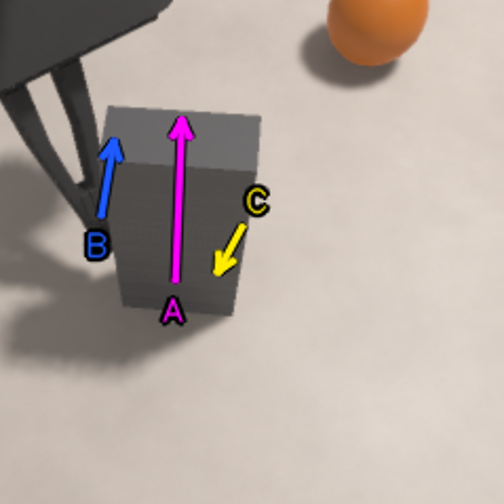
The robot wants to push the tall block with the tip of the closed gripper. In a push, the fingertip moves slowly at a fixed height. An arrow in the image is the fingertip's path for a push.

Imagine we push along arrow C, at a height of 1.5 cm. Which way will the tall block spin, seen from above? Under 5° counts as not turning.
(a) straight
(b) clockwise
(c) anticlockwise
b
